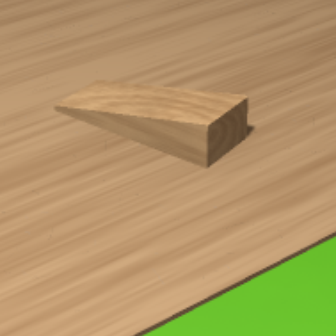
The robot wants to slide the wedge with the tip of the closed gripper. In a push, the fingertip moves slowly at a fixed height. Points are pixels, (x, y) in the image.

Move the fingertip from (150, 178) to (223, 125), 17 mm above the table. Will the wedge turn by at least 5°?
Yes.
